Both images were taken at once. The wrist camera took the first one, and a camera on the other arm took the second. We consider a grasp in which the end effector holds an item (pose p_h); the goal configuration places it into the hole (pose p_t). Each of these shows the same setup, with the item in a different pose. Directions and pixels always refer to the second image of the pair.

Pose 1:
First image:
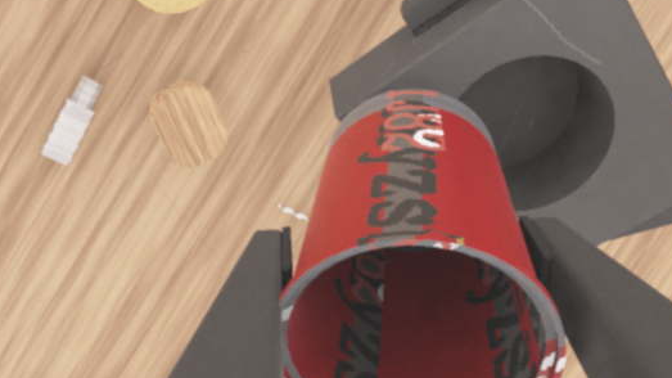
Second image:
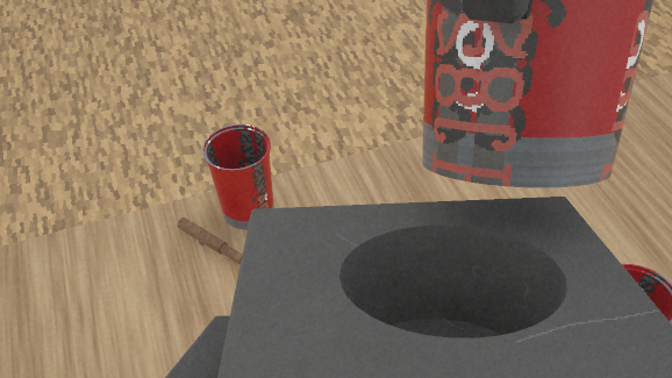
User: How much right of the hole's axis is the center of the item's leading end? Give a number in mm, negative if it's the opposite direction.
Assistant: 9.7
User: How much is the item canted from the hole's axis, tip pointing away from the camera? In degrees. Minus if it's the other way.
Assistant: -9
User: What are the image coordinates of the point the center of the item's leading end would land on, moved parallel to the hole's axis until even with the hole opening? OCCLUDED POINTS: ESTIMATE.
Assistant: [507, 213]

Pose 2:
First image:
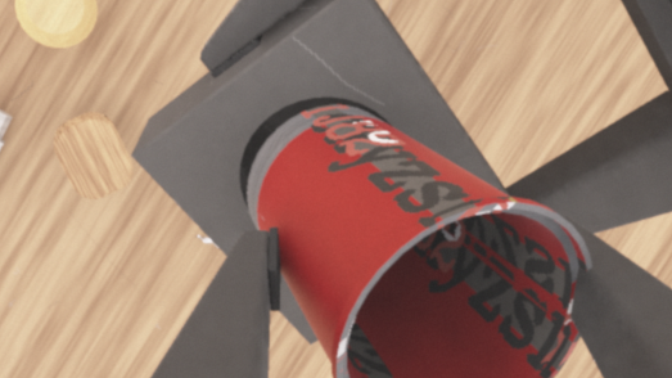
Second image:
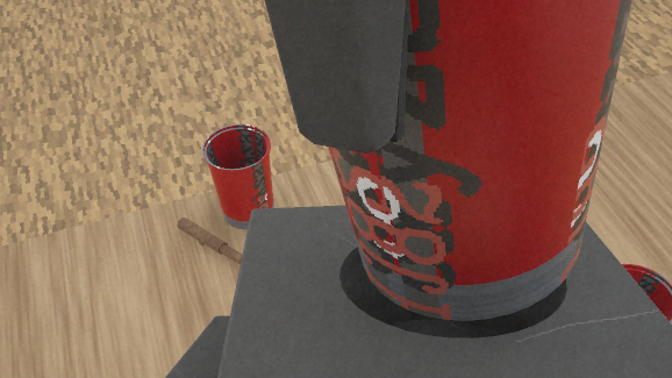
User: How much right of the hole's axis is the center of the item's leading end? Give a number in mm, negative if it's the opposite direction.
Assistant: 2.3
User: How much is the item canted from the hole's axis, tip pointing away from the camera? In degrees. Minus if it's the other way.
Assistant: 18
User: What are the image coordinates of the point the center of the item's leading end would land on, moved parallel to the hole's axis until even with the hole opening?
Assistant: [462, 276]

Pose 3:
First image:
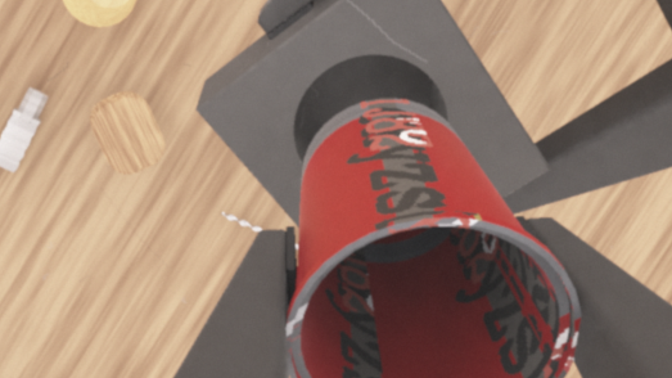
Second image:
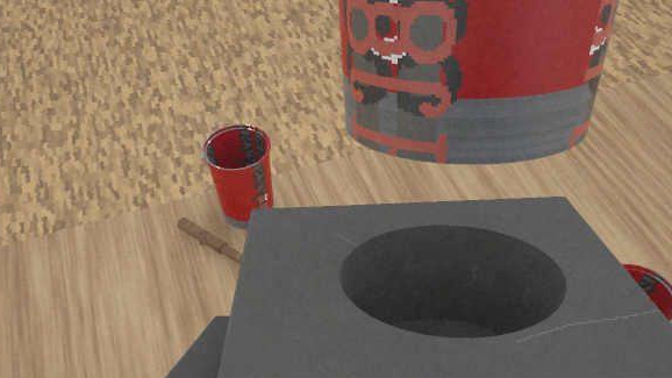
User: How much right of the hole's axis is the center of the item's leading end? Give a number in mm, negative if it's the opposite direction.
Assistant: 0.0
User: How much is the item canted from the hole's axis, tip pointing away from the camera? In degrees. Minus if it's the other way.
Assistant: 0
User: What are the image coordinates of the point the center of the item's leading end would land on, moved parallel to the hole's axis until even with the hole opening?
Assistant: [449, 273]

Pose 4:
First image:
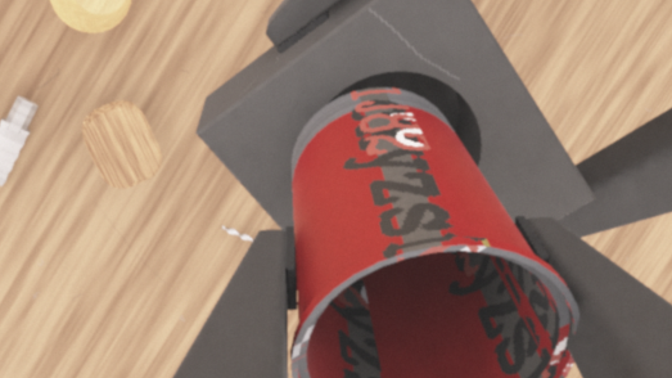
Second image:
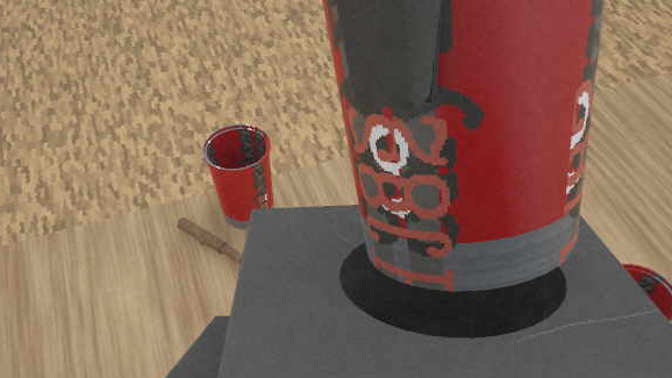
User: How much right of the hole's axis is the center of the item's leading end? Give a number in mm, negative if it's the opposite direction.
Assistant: 2.6
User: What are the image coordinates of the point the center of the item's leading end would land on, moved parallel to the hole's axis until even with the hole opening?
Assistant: [465, 262]

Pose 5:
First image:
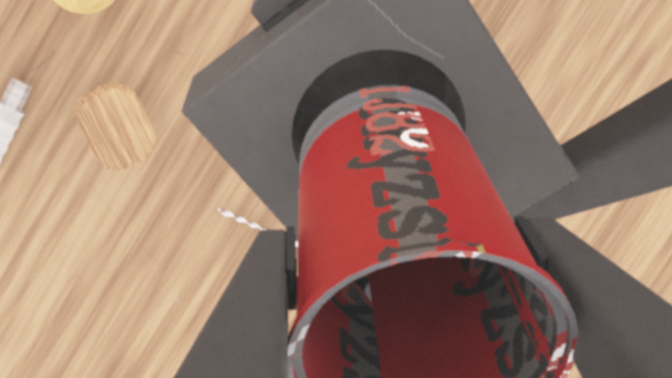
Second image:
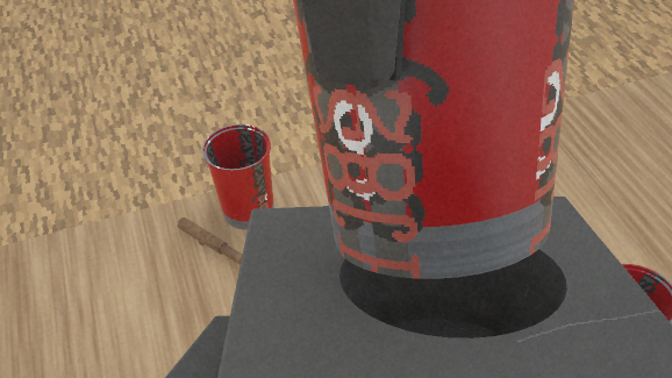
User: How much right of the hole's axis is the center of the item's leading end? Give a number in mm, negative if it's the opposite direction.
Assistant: -2.6
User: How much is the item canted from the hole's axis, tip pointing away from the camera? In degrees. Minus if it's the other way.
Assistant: -2
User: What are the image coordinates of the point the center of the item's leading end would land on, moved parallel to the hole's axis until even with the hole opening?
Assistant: [435, 269]

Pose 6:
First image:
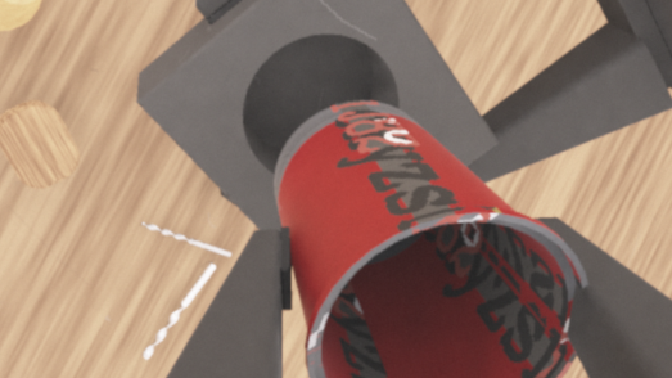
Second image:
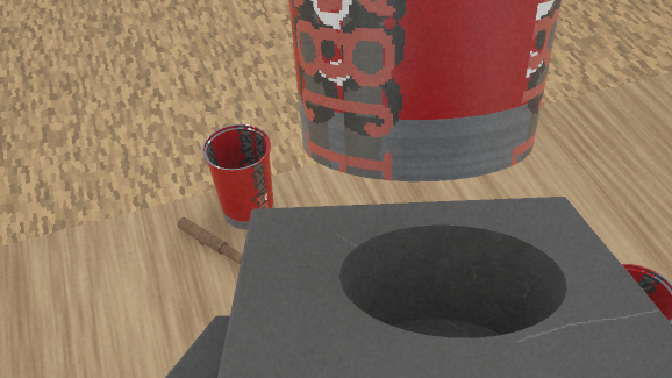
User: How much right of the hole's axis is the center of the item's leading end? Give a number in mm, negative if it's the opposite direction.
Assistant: -7.3
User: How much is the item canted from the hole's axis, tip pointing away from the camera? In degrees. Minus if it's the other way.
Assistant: 0
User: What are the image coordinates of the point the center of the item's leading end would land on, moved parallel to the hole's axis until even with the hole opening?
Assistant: [409, 268]
